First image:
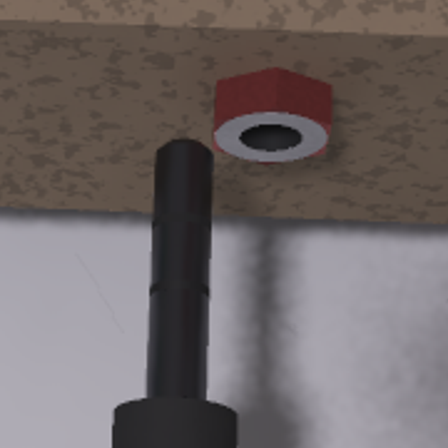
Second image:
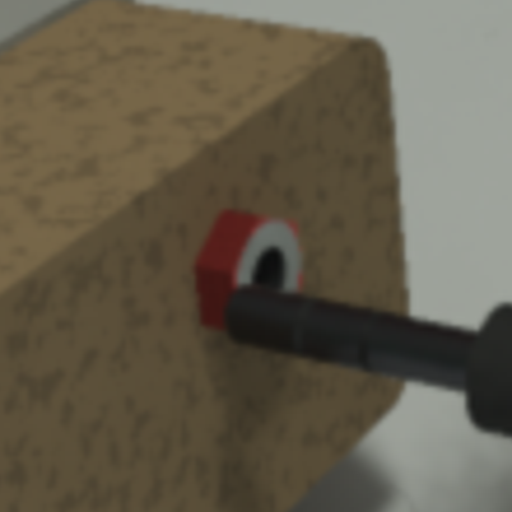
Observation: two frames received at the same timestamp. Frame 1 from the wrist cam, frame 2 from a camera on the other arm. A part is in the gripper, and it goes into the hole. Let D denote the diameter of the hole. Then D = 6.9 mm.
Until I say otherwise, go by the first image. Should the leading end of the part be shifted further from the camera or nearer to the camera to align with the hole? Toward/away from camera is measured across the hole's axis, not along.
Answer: further
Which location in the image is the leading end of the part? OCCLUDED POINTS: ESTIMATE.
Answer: (184, 147)
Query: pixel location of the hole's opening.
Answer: (271, 137)
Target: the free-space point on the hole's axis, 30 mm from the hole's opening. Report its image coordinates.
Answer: (267, 401)
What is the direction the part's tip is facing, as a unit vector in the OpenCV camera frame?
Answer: [0.04, -0.95, 0.32]
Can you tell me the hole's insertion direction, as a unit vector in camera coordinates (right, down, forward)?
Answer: [0.04, -0.95, 0.32]
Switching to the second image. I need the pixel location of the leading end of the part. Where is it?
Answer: (235, 311)
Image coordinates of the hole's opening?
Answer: (268, 277)
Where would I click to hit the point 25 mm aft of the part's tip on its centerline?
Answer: (450, 357)
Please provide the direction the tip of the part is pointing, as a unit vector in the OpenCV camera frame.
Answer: [-0.88, -0.19, 0.43]
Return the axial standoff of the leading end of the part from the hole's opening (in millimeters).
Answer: 2.1 mm
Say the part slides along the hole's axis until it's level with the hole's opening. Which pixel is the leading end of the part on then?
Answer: (217, 308)
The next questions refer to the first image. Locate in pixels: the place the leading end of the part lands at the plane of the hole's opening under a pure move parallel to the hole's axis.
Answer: (185, 130)
